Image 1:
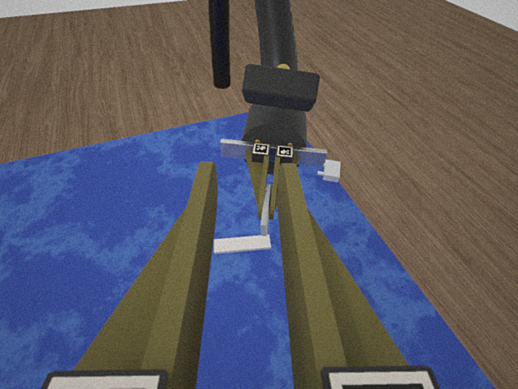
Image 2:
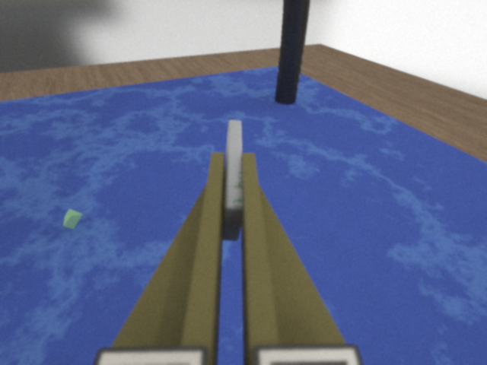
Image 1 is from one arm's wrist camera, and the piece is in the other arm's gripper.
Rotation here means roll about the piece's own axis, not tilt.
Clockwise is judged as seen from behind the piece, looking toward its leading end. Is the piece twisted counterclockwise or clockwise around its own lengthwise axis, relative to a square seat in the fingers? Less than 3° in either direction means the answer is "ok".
Clockwise
